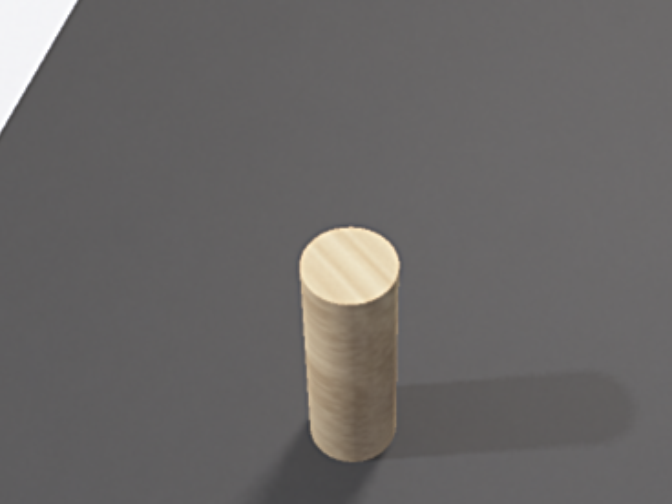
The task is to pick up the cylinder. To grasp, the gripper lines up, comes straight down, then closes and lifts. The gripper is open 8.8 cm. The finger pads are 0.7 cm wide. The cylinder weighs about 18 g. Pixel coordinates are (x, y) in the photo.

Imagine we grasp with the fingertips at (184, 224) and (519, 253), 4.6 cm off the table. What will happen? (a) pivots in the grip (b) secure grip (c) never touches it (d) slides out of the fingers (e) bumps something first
c
